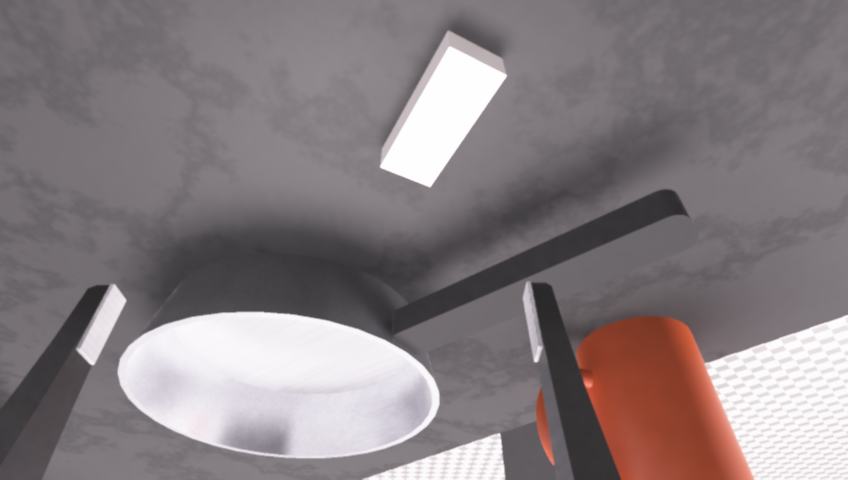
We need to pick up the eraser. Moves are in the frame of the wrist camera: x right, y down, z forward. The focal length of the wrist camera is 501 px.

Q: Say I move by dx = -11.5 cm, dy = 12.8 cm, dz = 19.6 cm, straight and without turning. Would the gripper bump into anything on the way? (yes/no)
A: no
